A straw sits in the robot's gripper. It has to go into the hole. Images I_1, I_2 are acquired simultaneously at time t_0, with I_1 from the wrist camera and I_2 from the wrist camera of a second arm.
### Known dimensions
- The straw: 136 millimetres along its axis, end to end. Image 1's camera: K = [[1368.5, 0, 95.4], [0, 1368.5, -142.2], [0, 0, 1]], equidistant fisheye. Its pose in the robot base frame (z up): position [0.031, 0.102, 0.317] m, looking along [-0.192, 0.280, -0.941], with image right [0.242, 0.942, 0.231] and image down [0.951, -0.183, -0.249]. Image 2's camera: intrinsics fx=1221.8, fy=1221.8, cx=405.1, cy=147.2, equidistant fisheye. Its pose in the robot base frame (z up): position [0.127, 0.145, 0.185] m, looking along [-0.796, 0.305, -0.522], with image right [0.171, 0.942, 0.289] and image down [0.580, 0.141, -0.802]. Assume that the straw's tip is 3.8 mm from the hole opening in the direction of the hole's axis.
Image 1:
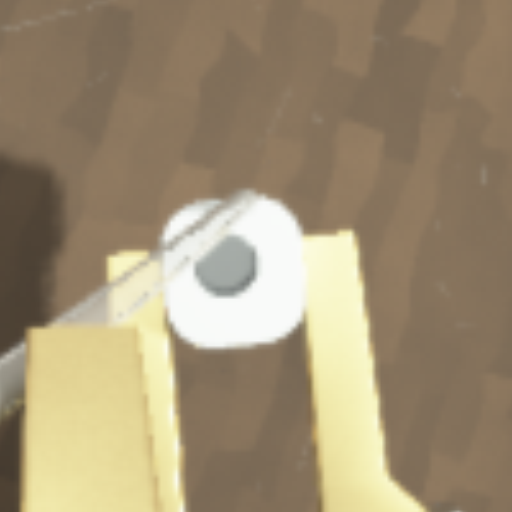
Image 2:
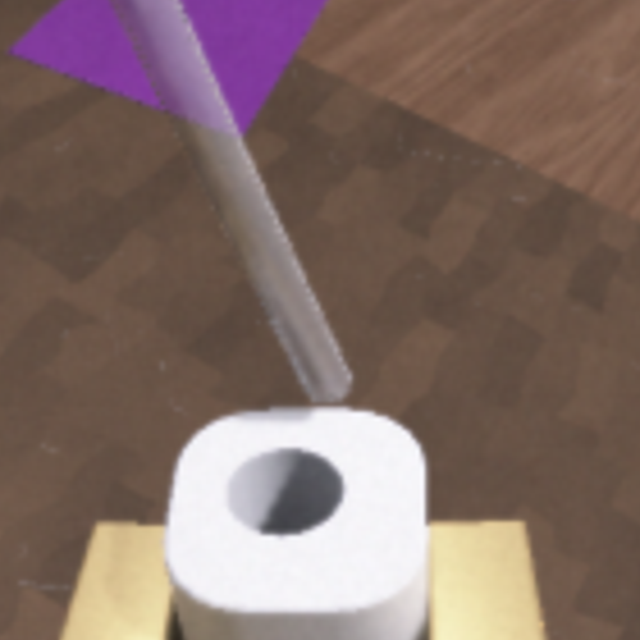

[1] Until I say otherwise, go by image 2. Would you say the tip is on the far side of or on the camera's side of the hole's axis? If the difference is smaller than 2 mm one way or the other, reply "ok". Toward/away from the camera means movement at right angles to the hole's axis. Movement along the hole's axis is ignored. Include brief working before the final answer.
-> Tip at [328, 384], hole at [284, 490]
Gap along the axis ≈ 3.8 mm
Pushed straight in, it lands at [331, 412]
Its miss has a component of 72.8 px away from the camera
Scale that way ≈ 7.56 px/mm
Offset = 72.8 / 7.56 = 9.6 mm
Answer: far side
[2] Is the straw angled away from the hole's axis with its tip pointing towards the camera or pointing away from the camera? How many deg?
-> away, 7°
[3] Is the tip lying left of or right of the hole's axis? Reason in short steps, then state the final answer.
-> Tip at [328, 384], hole at [284, 490]
Gap along the axis ≈ 3.8 mm
Pushed straight in, it lands at [331, 412]
Its miss has a component of 54.6 px right
Scale that way ≈ 10.66 px/mm
Offset = 54.6 / 10.66 = 5.1 mm
Answer: right
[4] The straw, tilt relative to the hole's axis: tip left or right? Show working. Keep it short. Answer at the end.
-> Tip at [328, 384]
30 mm back along its center line: [215, 151]
If it were straight, that would be at [307, 109]
The difference has a component of 94.4 px left
At about 12.53 px/mm, that's 94.4 / 12.53 = 7.5 mm
Its back end leans asin(7.5 / 30) = 14° that way, so its tip points right
Answer: right
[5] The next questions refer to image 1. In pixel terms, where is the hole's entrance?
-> [226, 265]
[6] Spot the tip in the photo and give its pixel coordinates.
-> [244, 202]
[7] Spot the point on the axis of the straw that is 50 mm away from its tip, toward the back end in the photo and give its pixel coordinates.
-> [166, 263]
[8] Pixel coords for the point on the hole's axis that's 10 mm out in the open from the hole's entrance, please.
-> [226, 267]
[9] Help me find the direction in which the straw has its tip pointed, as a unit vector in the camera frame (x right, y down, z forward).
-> [0.30, 0.08, 0.95]
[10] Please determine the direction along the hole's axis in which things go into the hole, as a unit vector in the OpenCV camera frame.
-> [0.08, 0.26, 0.96]
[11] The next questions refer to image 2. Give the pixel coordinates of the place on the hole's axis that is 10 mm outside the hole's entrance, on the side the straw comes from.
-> [274, 412]
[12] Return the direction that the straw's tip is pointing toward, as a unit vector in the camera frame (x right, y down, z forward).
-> [0.26, 0.74, 0.63]
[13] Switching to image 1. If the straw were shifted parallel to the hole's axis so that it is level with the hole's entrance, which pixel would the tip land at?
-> [244, 202]
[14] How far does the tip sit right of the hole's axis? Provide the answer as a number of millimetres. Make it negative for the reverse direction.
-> +3.1
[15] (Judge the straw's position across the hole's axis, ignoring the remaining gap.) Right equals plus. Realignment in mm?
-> -3.1 mm
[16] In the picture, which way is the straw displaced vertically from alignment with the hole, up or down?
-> Up
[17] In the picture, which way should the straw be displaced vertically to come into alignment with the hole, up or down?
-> Down
